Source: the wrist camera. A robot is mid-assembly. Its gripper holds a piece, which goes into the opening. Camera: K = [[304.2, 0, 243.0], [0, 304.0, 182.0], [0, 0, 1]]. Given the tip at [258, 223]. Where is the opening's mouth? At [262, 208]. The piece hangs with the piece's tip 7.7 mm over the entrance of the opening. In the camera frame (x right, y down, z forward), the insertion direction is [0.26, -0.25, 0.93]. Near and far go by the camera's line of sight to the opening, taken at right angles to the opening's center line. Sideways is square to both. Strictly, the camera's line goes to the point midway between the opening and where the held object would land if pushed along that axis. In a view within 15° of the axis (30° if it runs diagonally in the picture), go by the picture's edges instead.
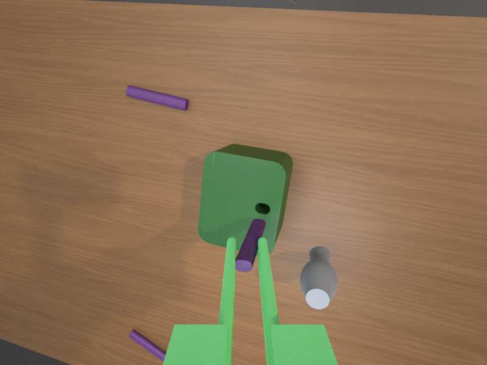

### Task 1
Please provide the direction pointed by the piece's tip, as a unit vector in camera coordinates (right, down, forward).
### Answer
[0.19, -0.26, 0.94]
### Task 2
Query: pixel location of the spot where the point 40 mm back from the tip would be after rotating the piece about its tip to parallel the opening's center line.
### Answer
[237, 260]
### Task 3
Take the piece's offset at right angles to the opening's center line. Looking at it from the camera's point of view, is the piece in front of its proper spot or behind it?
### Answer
behind
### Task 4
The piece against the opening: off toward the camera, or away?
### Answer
away
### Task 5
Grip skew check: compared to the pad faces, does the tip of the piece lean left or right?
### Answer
right
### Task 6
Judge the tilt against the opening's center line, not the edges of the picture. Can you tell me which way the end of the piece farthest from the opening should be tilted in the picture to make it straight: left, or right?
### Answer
Left
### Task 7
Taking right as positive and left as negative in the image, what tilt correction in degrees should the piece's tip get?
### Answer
4°
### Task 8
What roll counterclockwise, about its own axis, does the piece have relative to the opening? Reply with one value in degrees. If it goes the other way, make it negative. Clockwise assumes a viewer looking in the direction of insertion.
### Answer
7
